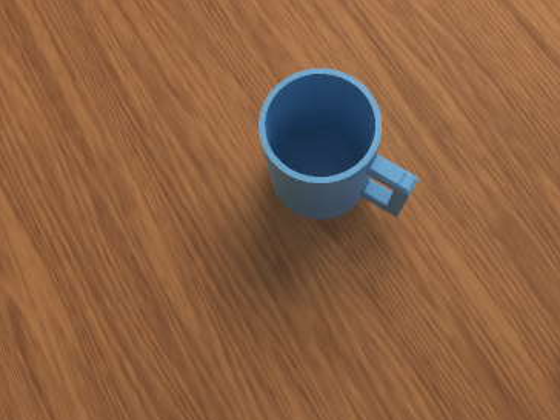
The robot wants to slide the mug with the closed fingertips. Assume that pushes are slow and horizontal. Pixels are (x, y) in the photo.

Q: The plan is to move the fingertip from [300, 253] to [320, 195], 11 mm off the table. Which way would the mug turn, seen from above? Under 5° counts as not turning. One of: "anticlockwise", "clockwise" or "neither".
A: neither
